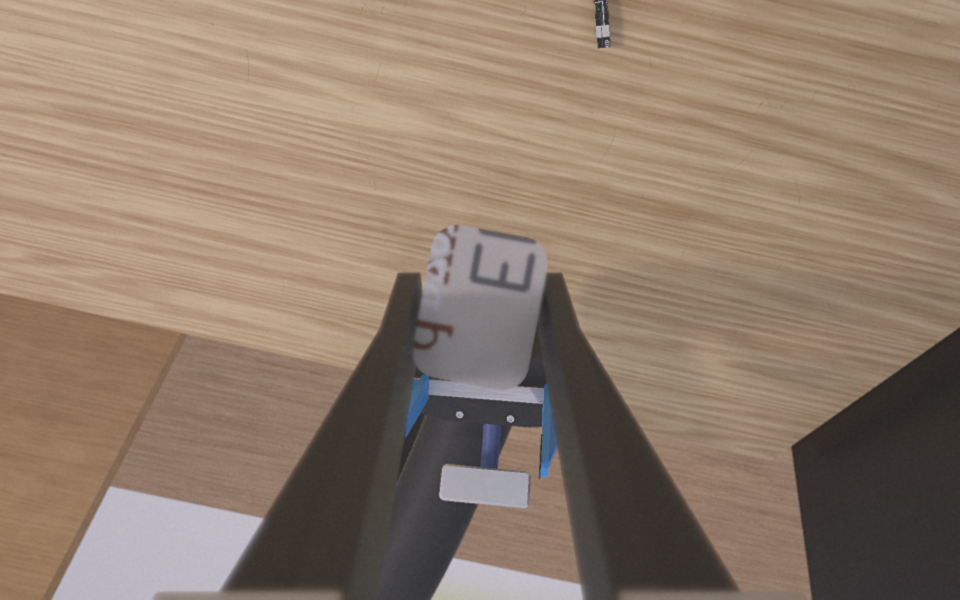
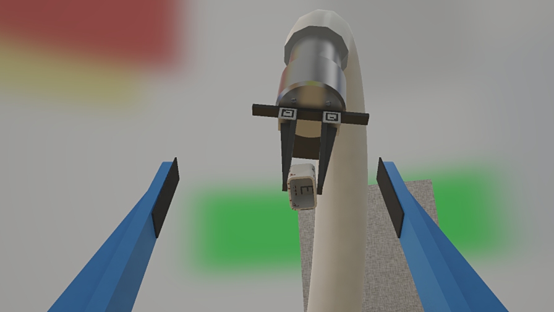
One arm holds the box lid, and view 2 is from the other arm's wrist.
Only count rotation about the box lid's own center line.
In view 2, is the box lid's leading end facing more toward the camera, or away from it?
Toward
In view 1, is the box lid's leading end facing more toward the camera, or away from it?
Away
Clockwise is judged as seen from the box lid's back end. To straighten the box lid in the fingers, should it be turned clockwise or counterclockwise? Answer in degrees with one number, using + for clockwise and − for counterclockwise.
-10.6
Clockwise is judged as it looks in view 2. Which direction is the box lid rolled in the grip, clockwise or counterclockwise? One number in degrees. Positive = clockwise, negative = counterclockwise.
-10.6
